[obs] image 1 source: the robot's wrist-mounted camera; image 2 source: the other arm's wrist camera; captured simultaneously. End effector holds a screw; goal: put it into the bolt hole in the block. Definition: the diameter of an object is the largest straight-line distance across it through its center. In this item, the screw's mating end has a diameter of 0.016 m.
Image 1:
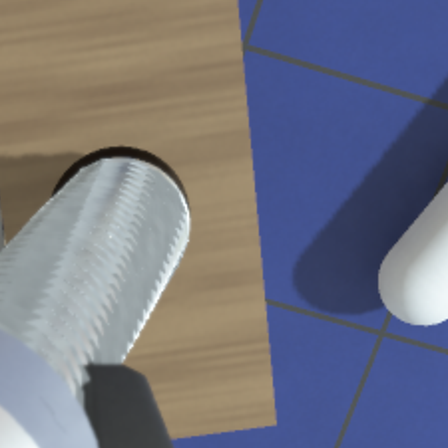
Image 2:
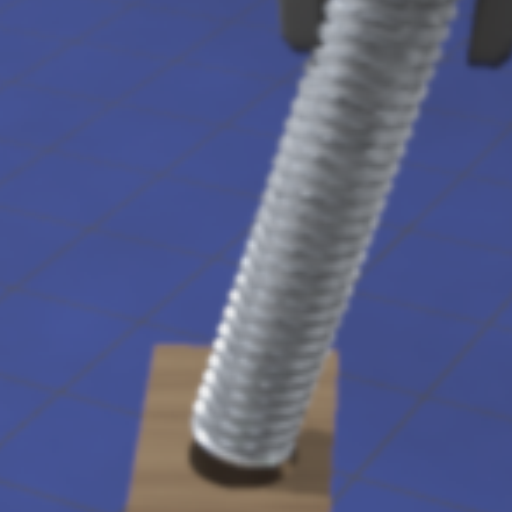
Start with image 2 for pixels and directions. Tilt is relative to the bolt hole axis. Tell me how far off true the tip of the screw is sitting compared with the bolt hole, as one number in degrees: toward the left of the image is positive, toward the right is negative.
15.5°
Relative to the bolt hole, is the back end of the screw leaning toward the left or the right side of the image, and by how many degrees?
Toward the right side, 15.5 degrees
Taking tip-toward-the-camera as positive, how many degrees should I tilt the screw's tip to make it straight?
-2.3 degrees
